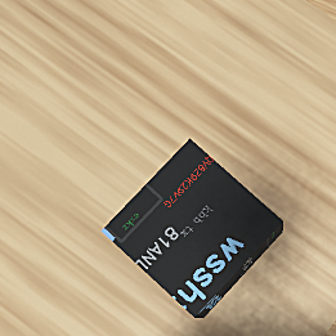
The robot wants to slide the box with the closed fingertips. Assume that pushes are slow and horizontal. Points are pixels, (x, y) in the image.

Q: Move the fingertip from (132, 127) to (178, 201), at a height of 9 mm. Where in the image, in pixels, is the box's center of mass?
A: (197, 231)

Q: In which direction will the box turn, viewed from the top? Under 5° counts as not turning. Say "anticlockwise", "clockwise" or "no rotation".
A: no rotation
